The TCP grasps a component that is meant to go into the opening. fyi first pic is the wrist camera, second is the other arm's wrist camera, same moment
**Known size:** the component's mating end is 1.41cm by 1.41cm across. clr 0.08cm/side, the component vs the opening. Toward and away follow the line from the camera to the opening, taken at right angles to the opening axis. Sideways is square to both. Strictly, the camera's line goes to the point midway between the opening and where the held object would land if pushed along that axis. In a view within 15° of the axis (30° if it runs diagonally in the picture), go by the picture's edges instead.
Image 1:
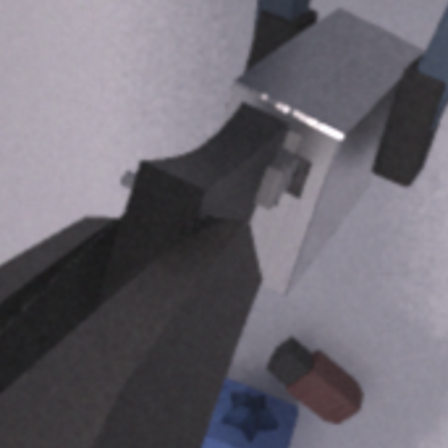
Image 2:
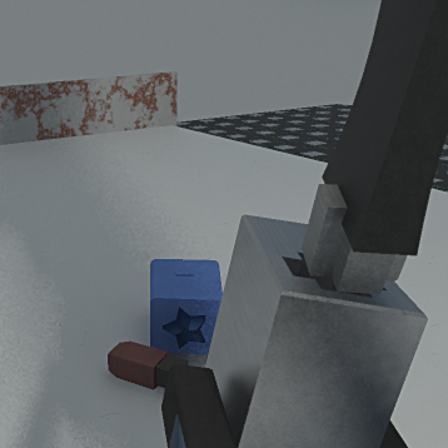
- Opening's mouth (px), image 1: [269, 162]
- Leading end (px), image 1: [259, 156]
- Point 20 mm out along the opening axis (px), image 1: [218, 212]
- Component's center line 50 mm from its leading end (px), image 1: [166, 237]
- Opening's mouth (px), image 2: [332, 273]
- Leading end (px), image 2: [347, 266]
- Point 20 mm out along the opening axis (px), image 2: [365, 165]
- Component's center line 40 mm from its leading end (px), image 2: [421, 42]
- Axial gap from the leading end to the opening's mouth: 2.4 mm
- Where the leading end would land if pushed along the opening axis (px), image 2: [343, 278]
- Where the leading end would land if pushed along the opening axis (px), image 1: [265, 151]

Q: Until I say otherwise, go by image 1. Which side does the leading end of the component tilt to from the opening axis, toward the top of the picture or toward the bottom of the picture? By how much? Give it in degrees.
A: Down, 0.9 deg

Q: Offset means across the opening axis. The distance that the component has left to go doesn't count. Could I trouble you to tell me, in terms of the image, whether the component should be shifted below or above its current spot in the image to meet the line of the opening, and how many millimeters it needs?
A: Below, 1.9 mm

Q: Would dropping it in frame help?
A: Yes

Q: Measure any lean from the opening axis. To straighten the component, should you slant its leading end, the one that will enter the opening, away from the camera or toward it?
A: toward

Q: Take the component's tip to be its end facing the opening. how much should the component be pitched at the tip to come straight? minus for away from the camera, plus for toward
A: +17.6°

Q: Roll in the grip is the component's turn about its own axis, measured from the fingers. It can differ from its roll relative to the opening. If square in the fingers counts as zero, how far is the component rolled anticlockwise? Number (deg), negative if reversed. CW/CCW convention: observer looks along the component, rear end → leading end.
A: -27.0

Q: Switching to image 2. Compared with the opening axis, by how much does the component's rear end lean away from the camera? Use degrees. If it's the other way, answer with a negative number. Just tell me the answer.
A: -17.7

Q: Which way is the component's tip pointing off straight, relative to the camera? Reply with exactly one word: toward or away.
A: away

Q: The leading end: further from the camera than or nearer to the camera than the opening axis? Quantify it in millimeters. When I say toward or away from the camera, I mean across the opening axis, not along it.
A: Nearer, 1.1 mm
